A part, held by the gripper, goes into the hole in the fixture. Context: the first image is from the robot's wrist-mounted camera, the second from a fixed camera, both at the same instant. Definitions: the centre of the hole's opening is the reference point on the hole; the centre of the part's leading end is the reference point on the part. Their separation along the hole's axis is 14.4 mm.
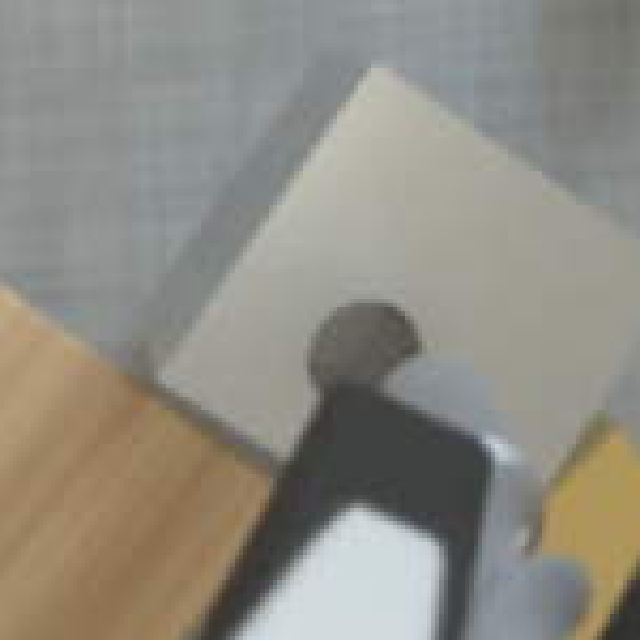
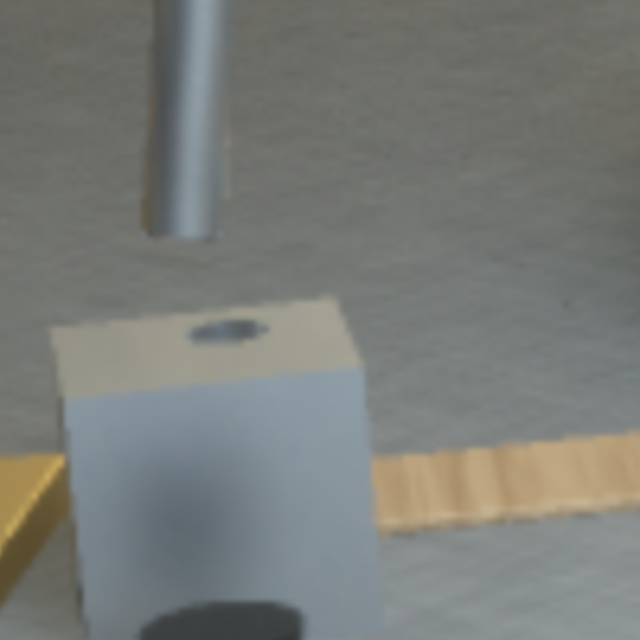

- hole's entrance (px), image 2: (226, 332)
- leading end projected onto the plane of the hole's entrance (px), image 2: (190, 336)
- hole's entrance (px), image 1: (365, 358)
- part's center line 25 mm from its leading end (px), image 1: (447, 459)
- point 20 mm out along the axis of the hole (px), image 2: (214, 194)

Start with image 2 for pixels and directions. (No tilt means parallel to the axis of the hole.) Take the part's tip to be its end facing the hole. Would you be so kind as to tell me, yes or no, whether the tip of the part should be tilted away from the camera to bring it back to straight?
Yes
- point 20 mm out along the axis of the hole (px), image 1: (398, 399)

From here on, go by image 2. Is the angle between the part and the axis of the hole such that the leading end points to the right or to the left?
left

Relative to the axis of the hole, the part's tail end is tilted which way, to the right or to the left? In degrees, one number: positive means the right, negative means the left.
8
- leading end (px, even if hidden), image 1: (432, 412)

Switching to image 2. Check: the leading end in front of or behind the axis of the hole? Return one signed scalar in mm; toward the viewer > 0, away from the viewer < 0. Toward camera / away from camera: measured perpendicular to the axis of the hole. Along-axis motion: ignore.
0
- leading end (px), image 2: (181, 236)
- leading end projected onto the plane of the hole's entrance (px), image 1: (406, 382)
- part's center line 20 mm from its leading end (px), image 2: (190, 95)

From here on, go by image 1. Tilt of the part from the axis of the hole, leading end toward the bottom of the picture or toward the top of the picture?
down
